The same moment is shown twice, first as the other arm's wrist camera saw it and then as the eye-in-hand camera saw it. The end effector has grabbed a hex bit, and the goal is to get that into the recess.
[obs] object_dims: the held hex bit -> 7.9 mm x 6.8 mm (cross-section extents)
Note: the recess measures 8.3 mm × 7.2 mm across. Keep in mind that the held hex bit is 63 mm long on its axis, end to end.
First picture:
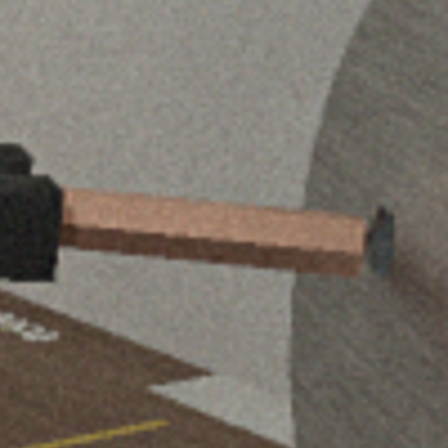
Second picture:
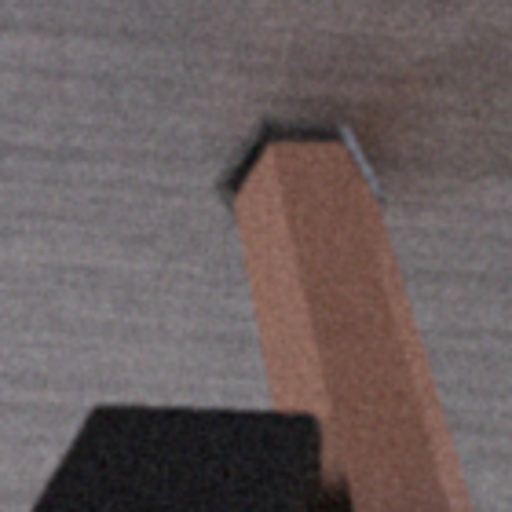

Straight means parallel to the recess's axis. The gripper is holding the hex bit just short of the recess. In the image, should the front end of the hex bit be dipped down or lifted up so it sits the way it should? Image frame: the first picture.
up
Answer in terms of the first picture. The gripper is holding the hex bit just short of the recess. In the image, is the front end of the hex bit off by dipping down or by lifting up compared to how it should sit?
down
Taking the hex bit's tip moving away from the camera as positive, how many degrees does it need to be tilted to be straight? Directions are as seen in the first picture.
11°
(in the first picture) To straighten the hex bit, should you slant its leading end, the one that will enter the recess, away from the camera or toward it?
away
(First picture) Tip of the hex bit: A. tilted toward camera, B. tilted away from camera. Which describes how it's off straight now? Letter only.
A
